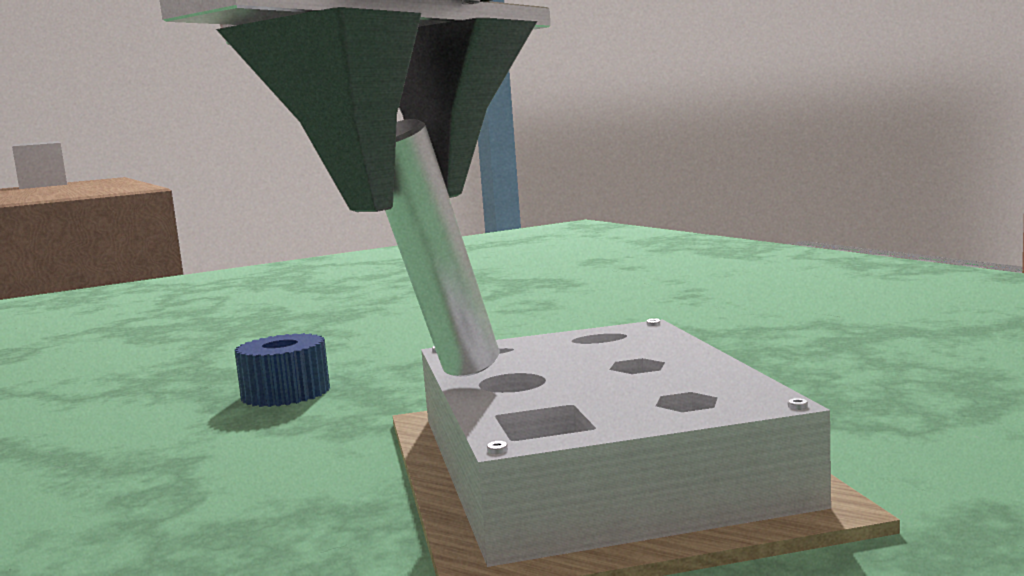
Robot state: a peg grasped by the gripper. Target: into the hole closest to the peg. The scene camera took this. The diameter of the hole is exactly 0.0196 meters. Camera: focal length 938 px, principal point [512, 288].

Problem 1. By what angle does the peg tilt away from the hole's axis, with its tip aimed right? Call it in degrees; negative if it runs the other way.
12
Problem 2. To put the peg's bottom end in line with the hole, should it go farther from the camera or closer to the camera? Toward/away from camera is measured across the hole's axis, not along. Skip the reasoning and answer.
closer
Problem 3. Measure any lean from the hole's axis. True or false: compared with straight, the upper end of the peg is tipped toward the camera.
True
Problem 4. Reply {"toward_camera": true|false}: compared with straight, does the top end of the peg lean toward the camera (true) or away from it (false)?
{"toward_camera": true}
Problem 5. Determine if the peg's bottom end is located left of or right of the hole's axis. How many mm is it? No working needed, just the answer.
left, 11.2 mm
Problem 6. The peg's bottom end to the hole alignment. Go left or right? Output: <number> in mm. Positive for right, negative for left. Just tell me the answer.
11.2
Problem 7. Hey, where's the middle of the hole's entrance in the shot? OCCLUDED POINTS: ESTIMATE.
[512, 382]
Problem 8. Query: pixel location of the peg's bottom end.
[471, 361]
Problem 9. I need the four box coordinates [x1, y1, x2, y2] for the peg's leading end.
[447, 347, 496, 376]
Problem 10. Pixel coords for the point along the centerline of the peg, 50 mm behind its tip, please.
[418, 207]
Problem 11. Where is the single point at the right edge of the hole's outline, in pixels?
[545, 379]
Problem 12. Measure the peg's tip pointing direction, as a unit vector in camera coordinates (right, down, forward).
[0.27, 0.87, 0.42]
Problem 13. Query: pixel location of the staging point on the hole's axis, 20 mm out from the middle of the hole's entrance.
[507, 315]
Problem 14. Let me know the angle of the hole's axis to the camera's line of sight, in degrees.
74°
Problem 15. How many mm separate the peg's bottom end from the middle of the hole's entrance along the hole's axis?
6.3 mm
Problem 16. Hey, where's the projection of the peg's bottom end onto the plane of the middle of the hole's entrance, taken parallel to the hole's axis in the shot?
[473, 382]
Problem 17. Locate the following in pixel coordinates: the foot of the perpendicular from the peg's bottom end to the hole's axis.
[510, 361]
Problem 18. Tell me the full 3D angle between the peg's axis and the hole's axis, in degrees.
19°
